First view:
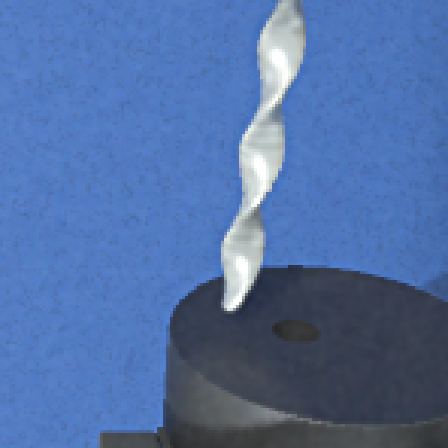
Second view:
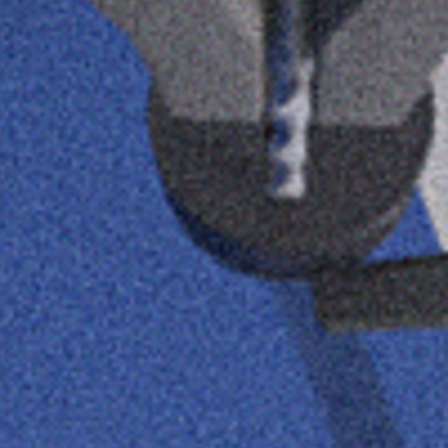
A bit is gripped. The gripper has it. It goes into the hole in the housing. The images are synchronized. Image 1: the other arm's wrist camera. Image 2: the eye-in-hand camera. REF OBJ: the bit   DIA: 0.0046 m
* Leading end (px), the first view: (232, 301)
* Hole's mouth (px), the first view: (296, 331)
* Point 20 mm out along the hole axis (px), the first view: (312, 159)
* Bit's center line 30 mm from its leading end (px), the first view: (283, 37)
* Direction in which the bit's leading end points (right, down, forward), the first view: [-0.09, 0.92, 0.39]
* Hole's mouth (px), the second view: (284, 138)
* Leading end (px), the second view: (282, 188)
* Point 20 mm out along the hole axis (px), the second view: (286, 83)
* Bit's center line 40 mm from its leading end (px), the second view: (289, 32)
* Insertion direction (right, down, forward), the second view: [0.02, 0.22, 0.98]
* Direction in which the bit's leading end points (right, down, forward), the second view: [0.02, 0.31, 0.95]
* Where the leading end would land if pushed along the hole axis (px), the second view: (282, 195)
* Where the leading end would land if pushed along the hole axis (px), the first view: (230, 326)

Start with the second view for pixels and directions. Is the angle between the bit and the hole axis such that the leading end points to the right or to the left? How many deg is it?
0°

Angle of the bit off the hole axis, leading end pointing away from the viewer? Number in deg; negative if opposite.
-6

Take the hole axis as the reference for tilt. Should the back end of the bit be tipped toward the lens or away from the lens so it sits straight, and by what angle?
Toward the lens, 6°

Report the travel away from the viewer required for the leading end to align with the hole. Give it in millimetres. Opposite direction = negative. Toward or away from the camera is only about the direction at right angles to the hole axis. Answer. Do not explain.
7.0

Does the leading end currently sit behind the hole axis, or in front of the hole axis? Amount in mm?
In front, 7.0 mm
